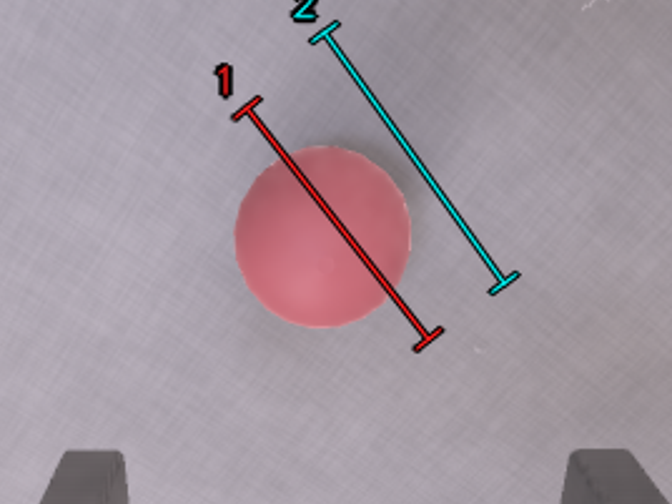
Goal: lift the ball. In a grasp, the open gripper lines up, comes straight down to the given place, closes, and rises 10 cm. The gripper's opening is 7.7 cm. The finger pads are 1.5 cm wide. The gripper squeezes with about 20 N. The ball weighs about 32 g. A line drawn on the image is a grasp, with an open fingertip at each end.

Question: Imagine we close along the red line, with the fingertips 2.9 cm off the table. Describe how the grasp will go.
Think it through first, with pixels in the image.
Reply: Open fingertips: (246, 108) and (428, 339)
Way in: clear.
The fingers overlap it by 1.8 cm from their tips.
Width at the pads: 4.4 cm
Once gripped, the pads press on it about 10° from head-on.
Weight: about 32 g
Center of mass: (322, 239), 0.6 cm horizontally from the middle of where it's gripped
The pads can hold that.
Answer: It's held firmly, and lifts cleanly.
